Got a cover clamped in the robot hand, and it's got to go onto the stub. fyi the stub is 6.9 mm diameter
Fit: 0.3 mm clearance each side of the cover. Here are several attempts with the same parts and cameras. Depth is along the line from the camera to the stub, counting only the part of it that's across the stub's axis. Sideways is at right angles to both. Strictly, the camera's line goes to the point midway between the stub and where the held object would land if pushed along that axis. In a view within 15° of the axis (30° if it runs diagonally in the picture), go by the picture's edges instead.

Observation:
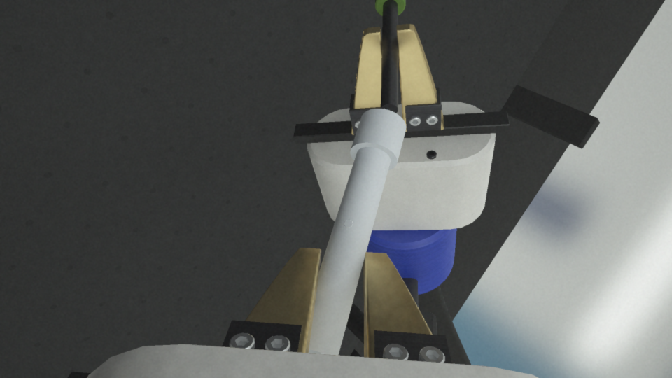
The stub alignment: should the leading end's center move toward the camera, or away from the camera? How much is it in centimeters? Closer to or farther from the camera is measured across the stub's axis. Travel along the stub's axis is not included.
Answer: away, 0.24 cm
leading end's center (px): [383, 123]
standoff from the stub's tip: 0.86 cm

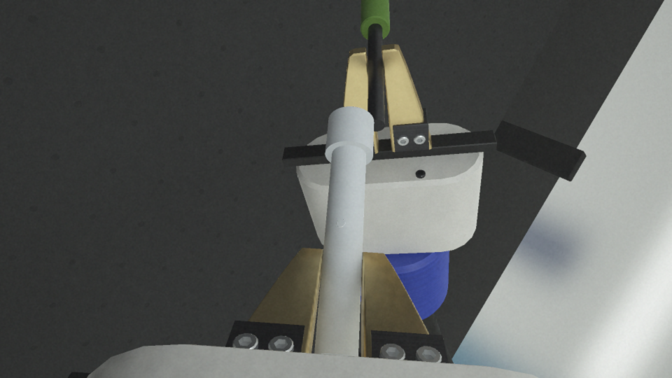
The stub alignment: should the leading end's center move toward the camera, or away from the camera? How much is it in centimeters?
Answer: away, 0.50 cm
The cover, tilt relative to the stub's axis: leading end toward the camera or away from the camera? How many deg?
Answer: toward, 4°
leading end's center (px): [351, 121]
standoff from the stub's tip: 0.23 cm

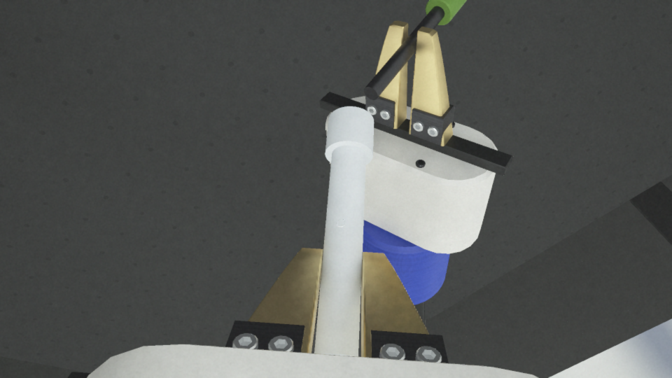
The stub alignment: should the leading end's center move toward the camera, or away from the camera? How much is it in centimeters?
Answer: away, 0.71 cm
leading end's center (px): [351, 121]
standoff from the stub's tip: 2.13 cm
